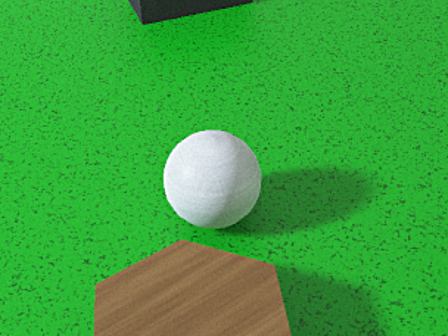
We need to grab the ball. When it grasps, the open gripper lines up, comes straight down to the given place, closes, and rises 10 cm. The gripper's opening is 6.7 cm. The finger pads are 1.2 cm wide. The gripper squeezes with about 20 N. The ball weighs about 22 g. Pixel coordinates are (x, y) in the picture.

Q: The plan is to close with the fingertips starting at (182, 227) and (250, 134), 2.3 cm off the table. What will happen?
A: It's held firmly, and lifts cleanly.
